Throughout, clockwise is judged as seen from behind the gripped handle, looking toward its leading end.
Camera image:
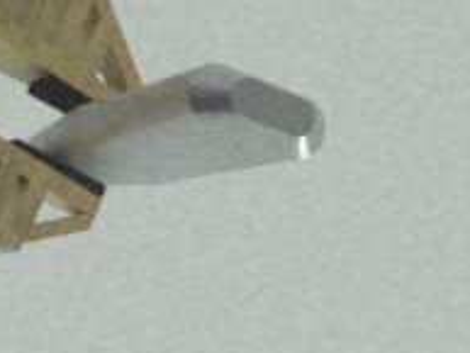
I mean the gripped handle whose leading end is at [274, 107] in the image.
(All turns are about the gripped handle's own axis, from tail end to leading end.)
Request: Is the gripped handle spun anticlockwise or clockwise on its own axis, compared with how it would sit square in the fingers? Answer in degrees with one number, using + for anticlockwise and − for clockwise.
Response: -8
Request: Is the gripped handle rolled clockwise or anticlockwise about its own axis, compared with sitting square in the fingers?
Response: clockwise
